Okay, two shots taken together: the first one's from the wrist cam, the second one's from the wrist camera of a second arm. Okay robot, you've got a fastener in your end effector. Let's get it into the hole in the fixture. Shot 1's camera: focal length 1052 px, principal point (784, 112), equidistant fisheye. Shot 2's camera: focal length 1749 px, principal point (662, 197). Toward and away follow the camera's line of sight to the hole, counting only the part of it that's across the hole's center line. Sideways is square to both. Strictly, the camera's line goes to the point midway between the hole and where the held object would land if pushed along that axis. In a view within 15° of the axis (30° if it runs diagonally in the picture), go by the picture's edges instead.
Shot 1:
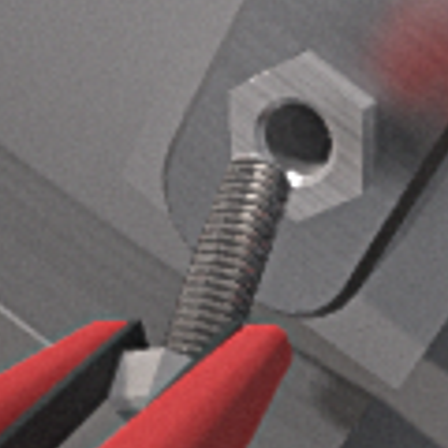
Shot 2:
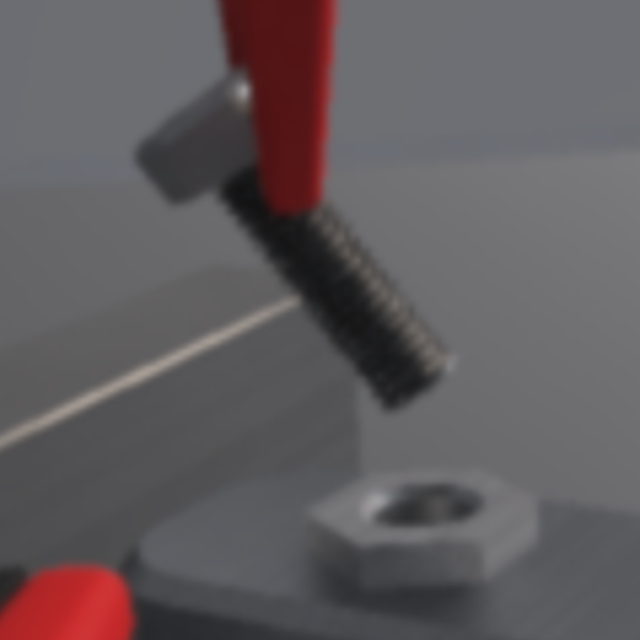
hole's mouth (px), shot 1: (294, 142)
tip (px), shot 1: (261, 173)
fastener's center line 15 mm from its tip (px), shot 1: (218, 291)
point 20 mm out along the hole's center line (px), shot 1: (214, 199)
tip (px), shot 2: (419, 384)
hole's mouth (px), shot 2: (422, 504)
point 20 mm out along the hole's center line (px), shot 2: (414, 289)
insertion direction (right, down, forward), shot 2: [0.01, 0.98, 0.18]
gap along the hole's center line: 11.6 mm
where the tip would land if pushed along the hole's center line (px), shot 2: (423, 510)
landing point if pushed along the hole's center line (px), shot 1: (304, 142)

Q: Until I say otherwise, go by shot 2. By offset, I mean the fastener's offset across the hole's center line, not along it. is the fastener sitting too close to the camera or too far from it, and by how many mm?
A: too close to the camera, 1.4 mm

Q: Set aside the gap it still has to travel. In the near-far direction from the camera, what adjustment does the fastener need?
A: Move it farther from the camera.

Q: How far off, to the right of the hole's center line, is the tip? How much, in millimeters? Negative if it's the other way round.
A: +0.1
